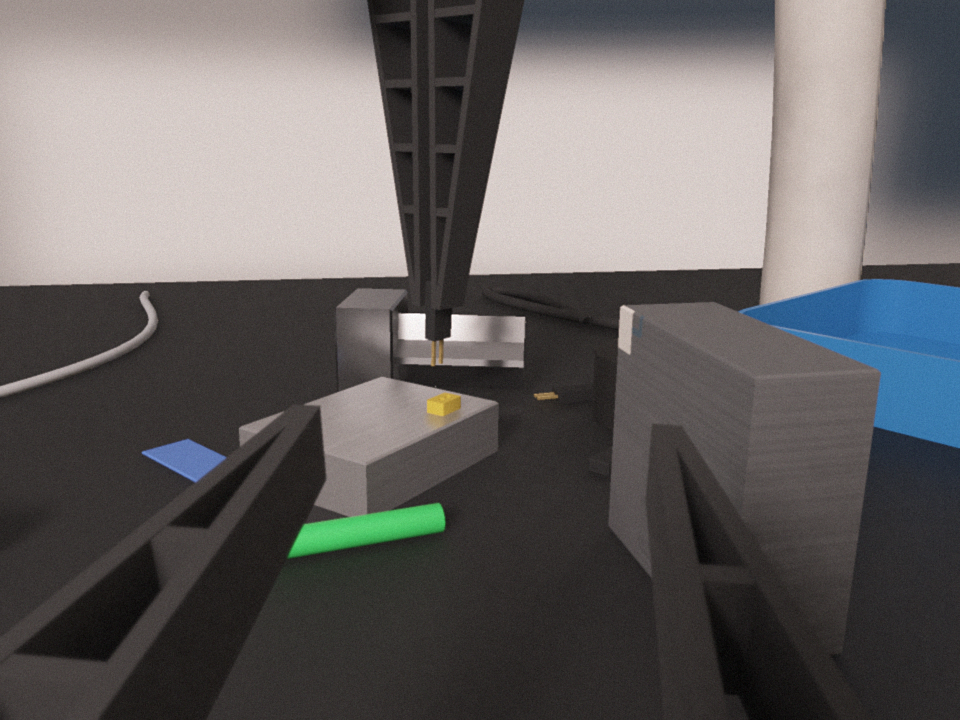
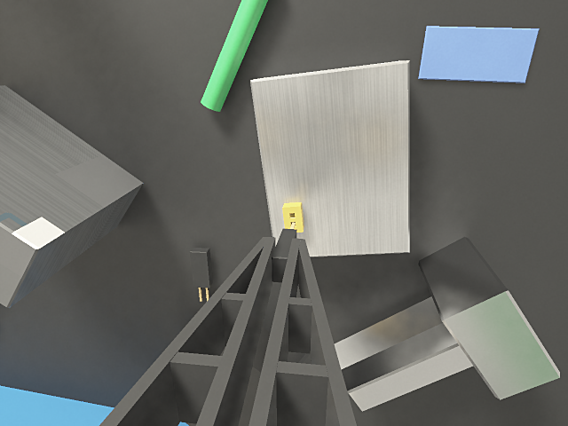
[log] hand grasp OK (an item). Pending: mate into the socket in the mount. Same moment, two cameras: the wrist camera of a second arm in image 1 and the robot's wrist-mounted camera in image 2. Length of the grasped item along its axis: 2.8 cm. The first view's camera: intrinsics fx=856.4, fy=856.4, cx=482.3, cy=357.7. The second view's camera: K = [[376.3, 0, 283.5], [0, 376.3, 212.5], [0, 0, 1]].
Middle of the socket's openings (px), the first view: [443, 397]
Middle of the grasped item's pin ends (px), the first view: [437, 364]
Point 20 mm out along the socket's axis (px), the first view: [443, 339]
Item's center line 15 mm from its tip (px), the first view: [438, 319]
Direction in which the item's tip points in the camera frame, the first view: [-0.04, 0.96, 0.28]
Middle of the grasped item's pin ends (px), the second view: [293, 228]
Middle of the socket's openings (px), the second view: [292, 220]
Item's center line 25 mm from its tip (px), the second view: [281, 265]
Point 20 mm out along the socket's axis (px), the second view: [286, 244]
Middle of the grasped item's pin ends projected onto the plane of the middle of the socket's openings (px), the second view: [296, 215]
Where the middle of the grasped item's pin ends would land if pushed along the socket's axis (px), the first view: [437, 398]
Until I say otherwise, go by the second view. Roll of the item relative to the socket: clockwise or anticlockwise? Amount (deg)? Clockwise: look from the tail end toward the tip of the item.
Clockwise, 7 degrees
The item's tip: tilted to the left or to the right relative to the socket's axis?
Right
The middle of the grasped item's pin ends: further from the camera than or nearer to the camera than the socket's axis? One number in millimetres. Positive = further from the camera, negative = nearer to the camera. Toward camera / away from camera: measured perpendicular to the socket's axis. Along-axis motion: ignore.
-2.0
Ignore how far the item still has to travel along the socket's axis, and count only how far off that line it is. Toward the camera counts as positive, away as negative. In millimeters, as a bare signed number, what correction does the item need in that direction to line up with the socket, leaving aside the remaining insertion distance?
-2.0
